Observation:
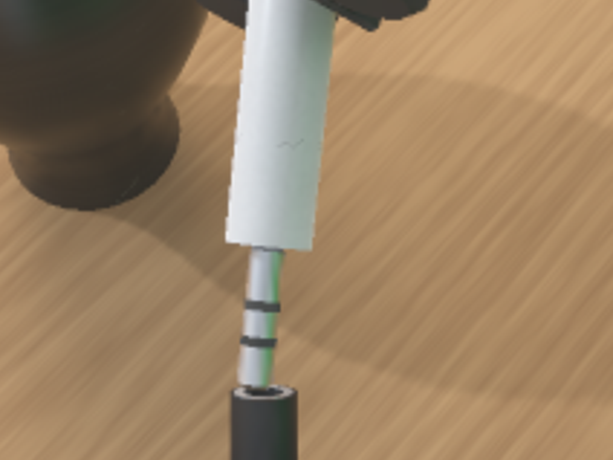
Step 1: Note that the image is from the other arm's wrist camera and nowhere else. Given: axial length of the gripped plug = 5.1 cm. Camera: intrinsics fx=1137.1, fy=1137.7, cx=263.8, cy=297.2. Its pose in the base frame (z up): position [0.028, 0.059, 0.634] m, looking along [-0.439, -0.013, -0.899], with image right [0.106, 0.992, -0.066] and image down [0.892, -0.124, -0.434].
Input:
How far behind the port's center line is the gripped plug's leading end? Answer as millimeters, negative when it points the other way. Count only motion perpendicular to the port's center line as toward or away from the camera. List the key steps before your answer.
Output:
Leading end at (253, 388), port at (263, 392)
Gap along the axis ≈ 1.4 mm
Pushed straight in, it lands at (254, 401)
Its miss has a component of 9.6 px toward the viewer
Scale that way ≈ 2.5 px/mm
Offset = 9.6 / 2.5 = 3.8 mm
Answer: -3.8
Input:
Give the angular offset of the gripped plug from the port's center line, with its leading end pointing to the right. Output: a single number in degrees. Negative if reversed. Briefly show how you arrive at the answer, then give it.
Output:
Leading end at (253, 388)
30 mm back along its center line: (285, 78)
If it were straight, that would be at (251, 74)
The difference has a component of 33.9 px to the right
At about 10.6 px/mm, that's 33.9 / 10.6 = 3.2 mm
Its rear end leans asin(3.2 / 30) = 6° that way, so its leading end points to the left
Answer: -6
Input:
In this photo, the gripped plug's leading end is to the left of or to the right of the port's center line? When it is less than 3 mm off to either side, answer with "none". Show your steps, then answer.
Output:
Leading end at (253, 388), port at (263, 392)
Gap along the axis ≈ 1.4 mm
Pushed straight in, it lands at (254, 401)
Its miss has a component of 9.5 px to the left
Scale that way ≈ 10.06 px/mm
Offset = 9.5 / 10.06 = 0.9 mm
Answer: none
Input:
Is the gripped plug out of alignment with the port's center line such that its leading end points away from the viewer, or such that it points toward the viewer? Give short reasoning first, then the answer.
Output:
If it were straight, the gripped plug would be seen about 76° from end-on
It's seen about 81° from end-on
Its rear end leans 81 - 76 = 5° away from the viewer, so its leading end points toward the viewer
Answer: toward
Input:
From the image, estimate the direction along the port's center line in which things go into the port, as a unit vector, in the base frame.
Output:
[0.81, -0.12, -0.57]
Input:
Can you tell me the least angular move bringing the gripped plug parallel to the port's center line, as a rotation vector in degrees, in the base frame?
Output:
[4, 5, 5]
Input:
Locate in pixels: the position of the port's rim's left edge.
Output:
(243, 392)
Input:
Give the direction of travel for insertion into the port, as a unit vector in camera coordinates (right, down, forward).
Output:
[0.00, 0.99, 0.16]
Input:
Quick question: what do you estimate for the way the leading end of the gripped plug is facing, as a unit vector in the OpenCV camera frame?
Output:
[-0.10, 0.99, 0.08]
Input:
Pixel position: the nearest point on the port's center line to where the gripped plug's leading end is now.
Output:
(263, 379)
